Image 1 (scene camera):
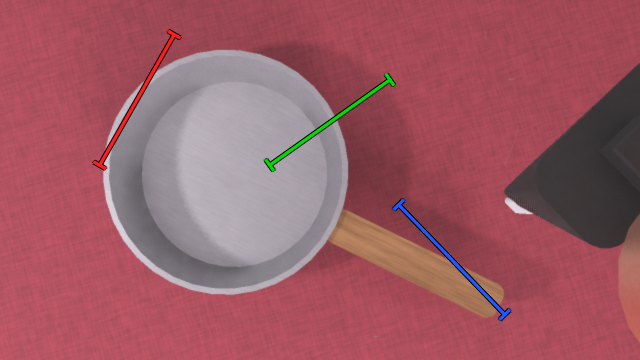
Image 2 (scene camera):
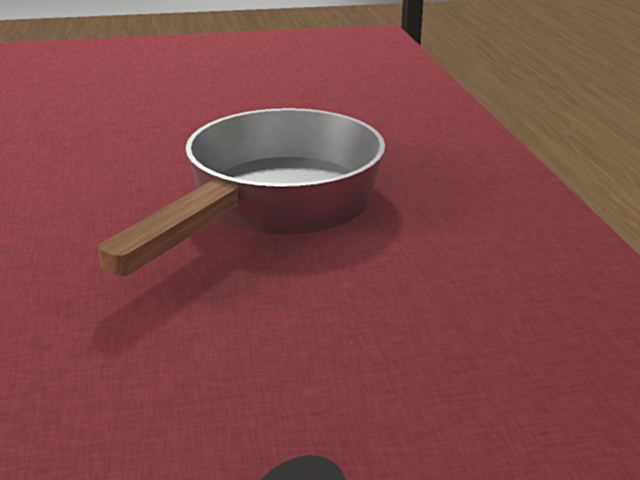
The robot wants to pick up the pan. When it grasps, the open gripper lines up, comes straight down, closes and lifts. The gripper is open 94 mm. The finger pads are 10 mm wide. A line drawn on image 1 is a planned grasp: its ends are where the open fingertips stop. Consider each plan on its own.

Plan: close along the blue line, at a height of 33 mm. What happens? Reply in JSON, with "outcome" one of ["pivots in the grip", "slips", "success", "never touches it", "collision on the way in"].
{"outcome": "slips"}

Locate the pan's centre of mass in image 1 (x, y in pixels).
[243, 178]

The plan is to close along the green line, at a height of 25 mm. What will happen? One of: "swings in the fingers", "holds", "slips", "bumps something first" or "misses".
swings in the fingers
